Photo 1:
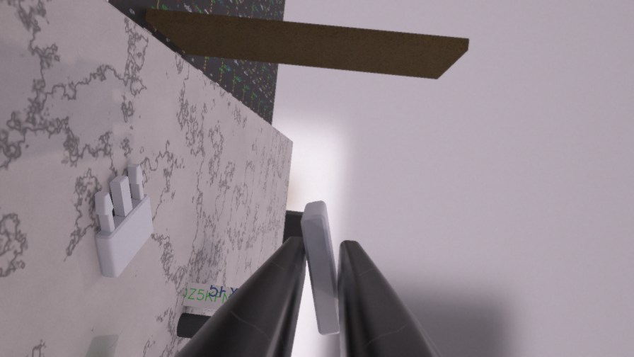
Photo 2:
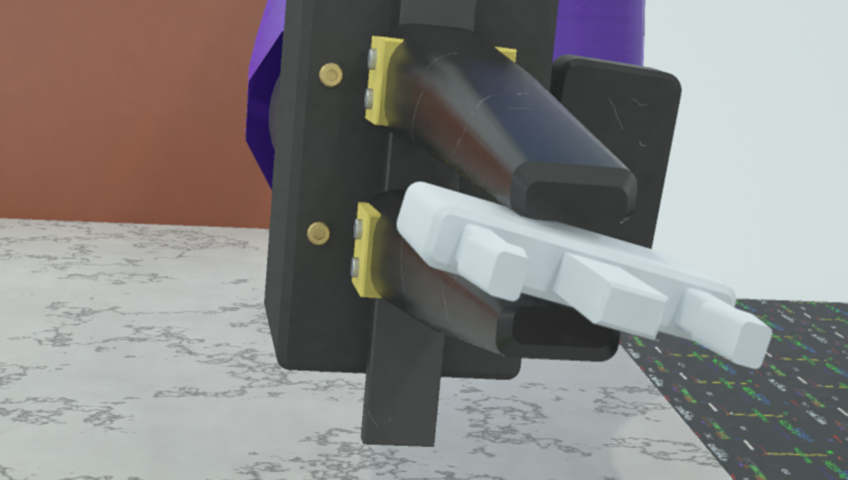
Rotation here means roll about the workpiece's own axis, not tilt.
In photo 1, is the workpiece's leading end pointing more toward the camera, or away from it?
away
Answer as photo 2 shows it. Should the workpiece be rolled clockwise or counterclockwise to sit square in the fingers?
counterclockwise
